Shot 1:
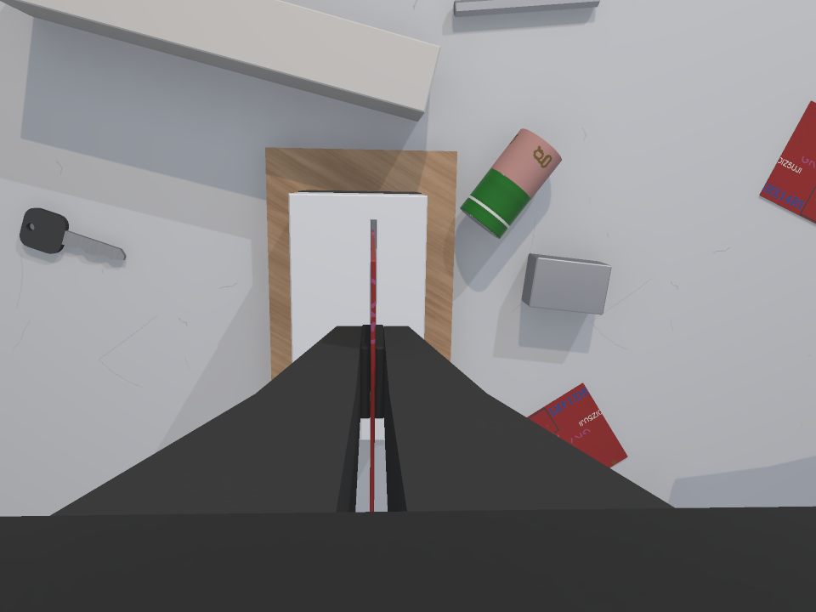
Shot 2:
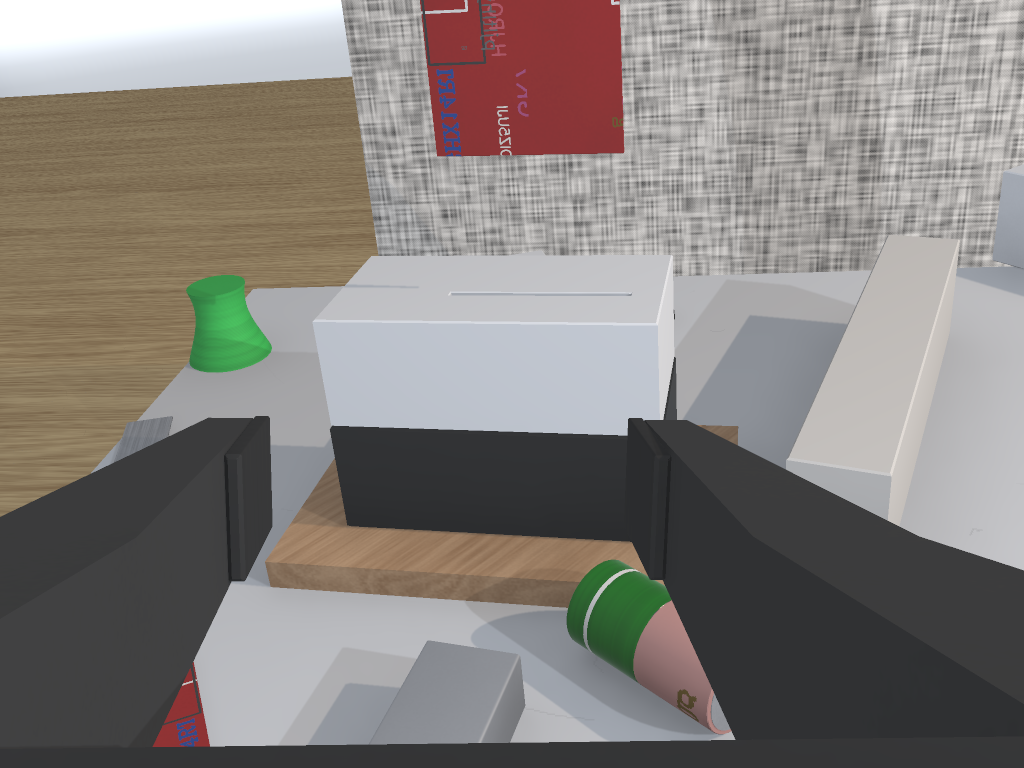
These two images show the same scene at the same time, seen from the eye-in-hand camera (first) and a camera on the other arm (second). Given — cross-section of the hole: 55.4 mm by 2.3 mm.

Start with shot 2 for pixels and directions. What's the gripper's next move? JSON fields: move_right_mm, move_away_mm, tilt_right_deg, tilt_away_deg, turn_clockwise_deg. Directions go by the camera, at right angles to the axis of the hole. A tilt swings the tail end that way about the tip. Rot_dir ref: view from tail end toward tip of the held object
{"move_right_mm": -0.3, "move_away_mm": -0.2, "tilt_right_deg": 0, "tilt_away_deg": 0, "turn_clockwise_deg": 0}
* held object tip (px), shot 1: (372, 310)
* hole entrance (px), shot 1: (373, 289)
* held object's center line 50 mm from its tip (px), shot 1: (372, 349)
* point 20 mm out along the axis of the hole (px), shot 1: (373, 299)
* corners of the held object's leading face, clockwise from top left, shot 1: (371, 233), (374, 233), (373, 384), (370, 384)
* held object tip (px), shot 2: (529, 154)
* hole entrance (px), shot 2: (538, 293)
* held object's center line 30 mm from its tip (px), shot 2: (521, 45)
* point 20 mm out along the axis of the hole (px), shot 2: (533, 230)
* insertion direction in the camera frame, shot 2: [0.08, 0.89, 0.45]
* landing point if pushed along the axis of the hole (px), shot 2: (539, 293)
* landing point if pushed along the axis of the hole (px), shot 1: (372, 289)
